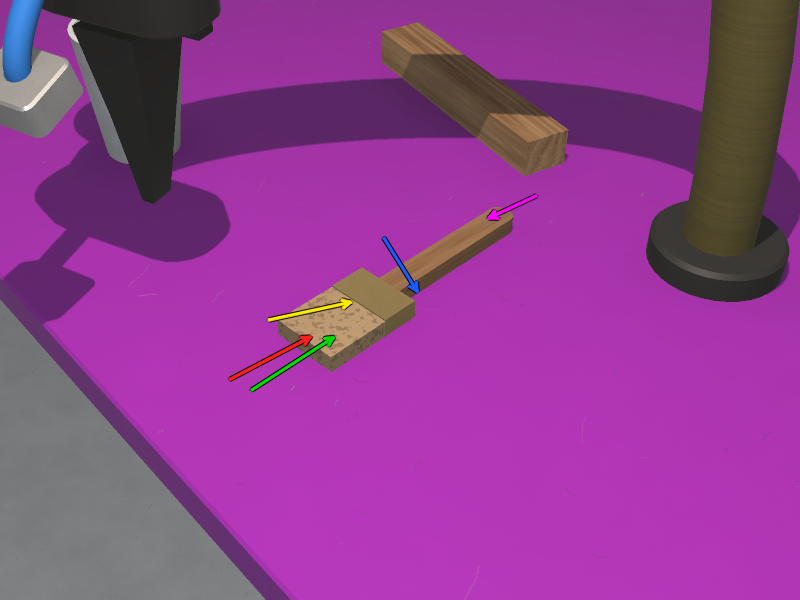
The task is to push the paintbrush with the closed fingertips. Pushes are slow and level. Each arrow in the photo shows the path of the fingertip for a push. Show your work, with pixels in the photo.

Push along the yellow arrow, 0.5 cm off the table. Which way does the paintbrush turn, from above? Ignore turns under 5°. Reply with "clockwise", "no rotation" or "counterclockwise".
Center of mass: (391, 290)
Path: (269, 319) to (350, 302)
Looking along the push, its line passes 0.2 cm right of the center of mass.
The fingertip meets that side 64° from head-on, so it slides along it, and the force ends up right of the center of mass.
That turns it counterclockwise.
Answer: counterclockwise
